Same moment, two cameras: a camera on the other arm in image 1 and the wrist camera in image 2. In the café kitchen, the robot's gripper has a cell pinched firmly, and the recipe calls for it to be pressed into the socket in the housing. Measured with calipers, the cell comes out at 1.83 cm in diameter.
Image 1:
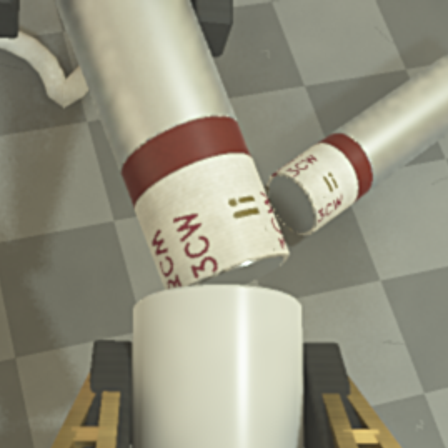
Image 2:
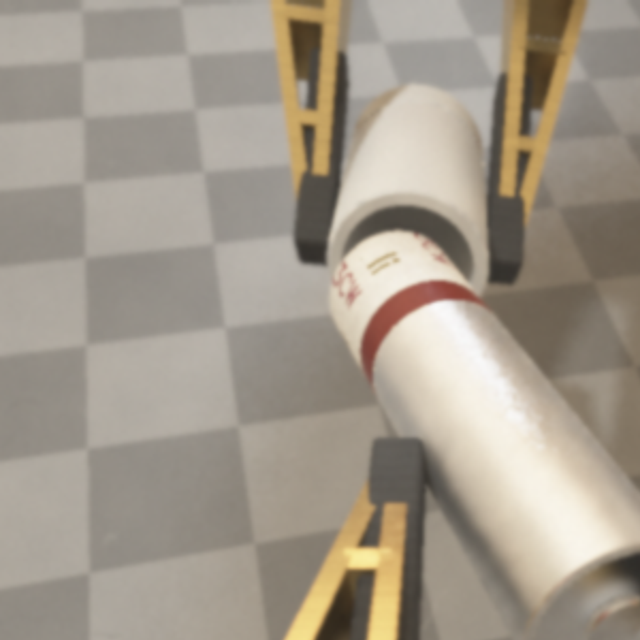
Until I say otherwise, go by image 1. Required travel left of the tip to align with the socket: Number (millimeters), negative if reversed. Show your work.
Tip at (230, 281), socket at (216, 308)
Gap along the axis ≈ 4.4 mm
Pushed straight in, it lands at (230, 311)
Its miss has a component of 13.7 px right
Scale that way ≈ 7.07 px/mm
Offset = 13.7 / 7.07 = 1.9 mm
Final answer: 1.9

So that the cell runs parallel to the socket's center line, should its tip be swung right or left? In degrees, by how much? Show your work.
Tip at (230, 281)
30 mm back along its center line: (156, 91)
If it were straight, that would be at (229, 86)
The difference has a component of 72.1 px left
At about 6.77 px/mm, that's 72.1 / 6.77 = 10.6 mm
Its back end leans asin(10.6 / 30) = 21° that way, so its tip points right
Final answer: Left, 21°

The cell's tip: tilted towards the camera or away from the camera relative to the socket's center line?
Away

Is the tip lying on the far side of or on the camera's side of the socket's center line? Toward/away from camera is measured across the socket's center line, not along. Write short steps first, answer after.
Image 1: tip at (230, 281), socket at (216, 308)
Image 2: tip at (391, 292), socket at (408, 268)
Let g be the gap along the axis, d the offset away from image 1's camera, and s the offset to the right in image 1
s ≈ 1.9 mm
In image 1 it looks 3.8 mm out along the axis: 0.97 g - 0.26 d = 3.8
In image 2 it looks 3.6 mm out along the axis: 0.49 g + 0.87 d - 0.07 s = 3.6
Solving: g = 4.4 mm, d = 1.8 mm
Final answer: Far side

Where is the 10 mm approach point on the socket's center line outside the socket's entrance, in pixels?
(216, 239)

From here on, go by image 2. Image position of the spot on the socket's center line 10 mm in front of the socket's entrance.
(405, 304)

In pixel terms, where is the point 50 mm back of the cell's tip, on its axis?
(543, 514)

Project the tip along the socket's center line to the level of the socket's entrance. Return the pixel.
(393, 276)
